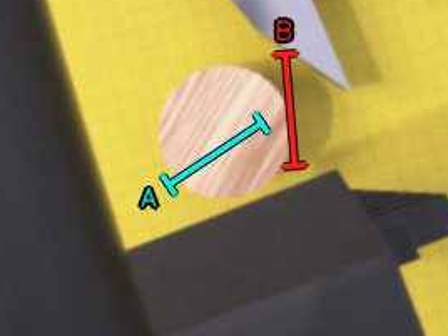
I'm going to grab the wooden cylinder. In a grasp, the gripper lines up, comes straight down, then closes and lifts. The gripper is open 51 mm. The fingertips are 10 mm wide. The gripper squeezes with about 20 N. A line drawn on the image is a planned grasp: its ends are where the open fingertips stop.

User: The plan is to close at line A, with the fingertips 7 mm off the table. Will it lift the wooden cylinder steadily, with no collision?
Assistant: No.
